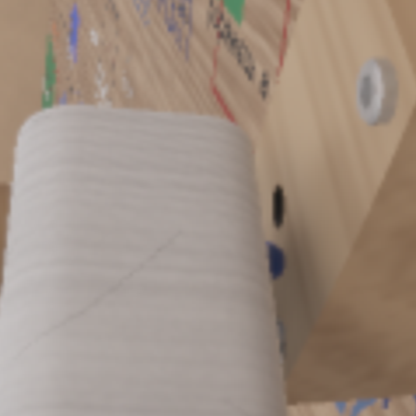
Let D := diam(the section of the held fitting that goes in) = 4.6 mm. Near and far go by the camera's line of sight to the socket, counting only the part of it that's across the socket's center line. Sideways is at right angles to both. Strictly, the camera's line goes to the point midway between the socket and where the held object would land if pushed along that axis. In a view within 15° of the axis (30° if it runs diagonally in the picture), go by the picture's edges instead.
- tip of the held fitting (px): (279, 262)
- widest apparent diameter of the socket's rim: 45 px
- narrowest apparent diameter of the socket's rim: 13 px
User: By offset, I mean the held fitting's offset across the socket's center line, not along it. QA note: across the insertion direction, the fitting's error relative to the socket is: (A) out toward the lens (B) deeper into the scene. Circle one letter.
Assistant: A
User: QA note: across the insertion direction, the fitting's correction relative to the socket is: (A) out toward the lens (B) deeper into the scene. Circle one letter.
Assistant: B
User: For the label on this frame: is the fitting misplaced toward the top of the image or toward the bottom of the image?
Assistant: Bottom
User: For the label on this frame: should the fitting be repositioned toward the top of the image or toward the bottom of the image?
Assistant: Top
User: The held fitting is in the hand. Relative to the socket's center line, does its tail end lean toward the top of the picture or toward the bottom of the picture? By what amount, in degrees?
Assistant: up, 4°
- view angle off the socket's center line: 74°
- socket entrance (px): (278, 206)
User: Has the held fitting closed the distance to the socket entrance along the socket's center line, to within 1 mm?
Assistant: yes
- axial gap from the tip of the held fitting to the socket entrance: 0.8 mm
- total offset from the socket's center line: 7.3 mm
